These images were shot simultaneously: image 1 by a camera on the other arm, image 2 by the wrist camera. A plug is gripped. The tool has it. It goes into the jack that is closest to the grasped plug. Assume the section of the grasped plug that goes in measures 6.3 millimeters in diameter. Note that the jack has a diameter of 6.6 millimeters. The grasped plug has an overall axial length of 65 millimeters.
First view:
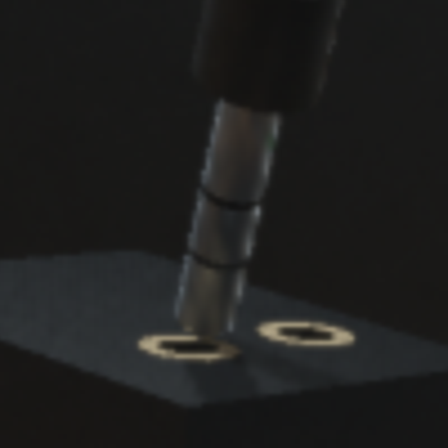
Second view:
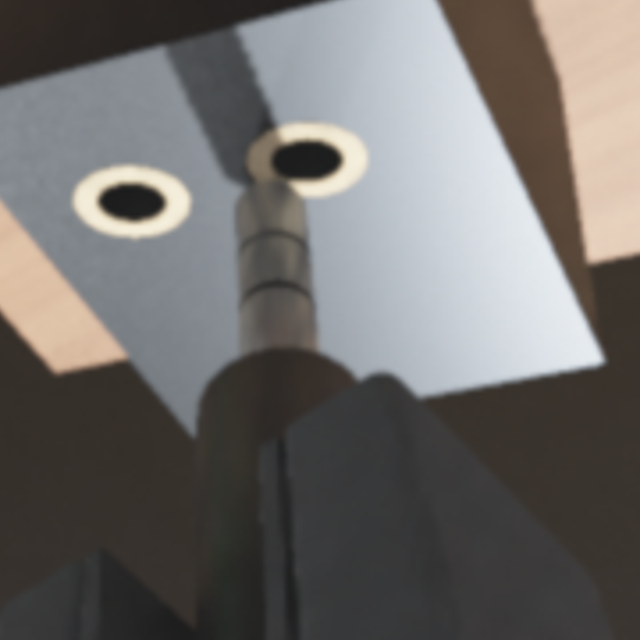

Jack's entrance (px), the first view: [188, 347]
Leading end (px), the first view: [203, 325]
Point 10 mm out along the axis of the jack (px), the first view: [195, 253]
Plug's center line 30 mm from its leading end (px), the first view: [256, 80]
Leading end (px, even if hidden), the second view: [270, 204]
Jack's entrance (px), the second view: [307, 160]
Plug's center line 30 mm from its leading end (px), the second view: [283, 417]
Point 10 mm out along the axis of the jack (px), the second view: [310, 254]
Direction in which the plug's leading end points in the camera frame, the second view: [0.04, -0.49, 0.87]
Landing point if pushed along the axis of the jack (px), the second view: [270, 192]
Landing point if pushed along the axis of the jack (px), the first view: [202, 337]

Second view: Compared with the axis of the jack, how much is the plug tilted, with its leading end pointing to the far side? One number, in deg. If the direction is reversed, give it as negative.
22

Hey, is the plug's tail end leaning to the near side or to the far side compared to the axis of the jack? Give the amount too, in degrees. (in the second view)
Near side, 22°

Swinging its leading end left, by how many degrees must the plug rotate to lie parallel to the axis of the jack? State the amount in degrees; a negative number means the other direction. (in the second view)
-2

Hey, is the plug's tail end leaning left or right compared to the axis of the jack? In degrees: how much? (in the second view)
Right, 2°

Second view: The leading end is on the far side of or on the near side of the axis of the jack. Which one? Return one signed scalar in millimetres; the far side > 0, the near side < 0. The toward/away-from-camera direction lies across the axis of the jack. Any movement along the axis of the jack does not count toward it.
5

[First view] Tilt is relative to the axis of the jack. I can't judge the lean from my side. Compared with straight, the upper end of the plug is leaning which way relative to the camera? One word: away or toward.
toward

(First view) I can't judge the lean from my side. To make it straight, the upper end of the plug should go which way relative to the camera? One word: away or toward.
away
